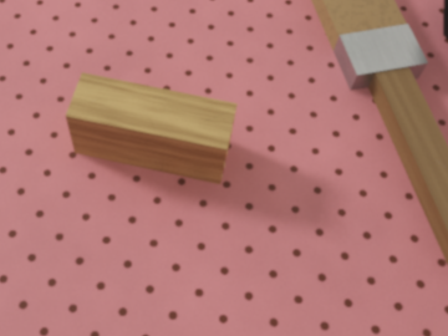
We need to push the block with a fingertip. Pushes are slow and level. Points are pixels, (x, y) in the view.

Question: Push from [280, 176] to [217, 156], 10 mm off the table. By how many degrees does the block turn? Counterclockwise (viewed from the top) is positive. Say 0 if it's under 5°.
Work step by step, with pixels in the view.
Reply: In the view, it goes mostly left.
The center of mass is at [152, 129]. Projected to the push's height, it's at [152, 136].
The push's line passes through the center of mass.
Pushing left, through the center of mass, slides it with almost no turn.
Answer: 0
